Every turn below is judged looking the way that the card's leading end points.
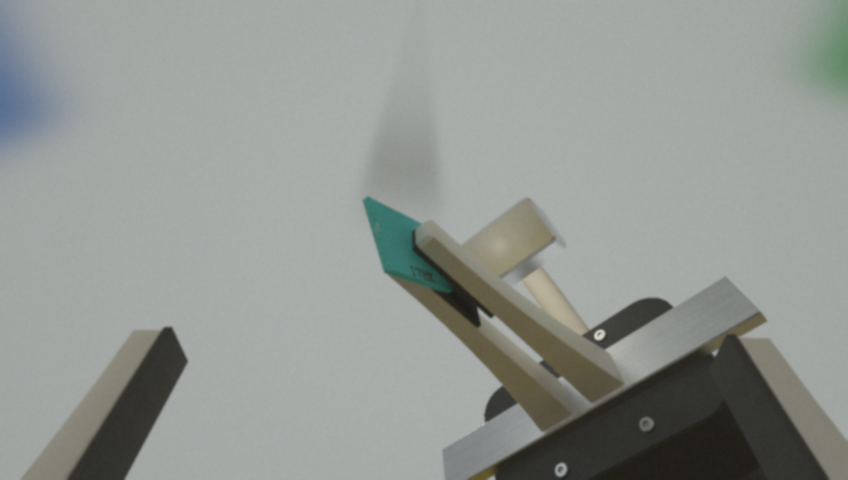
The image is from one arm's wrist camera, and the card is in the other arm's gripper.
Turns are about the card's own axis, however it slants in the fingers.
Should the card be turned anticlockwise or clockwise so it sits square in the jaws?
clockwise

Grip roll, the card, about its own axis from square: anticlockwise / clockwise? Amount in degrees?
anticlockwise, 7.1°

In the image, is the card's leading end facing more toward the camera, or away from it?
toward
